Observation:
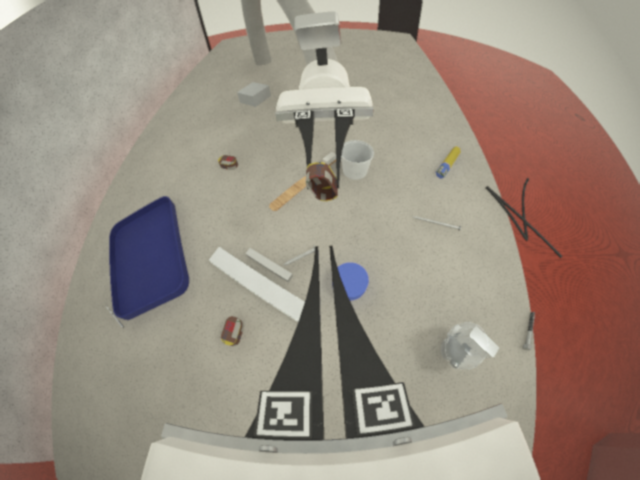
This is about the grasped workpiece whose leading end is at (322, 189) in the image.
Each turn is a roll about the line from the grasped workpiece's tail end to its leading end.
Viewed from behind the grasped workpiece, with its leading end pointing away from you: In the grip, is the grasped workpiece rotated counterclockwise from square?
No
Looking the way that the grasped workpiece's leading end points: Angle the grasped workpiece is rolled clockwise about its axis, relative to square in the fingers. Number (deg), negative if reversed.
19
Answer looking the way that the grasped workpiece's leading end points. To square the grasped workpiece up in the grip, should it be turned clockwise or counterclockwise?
Counterclockwise
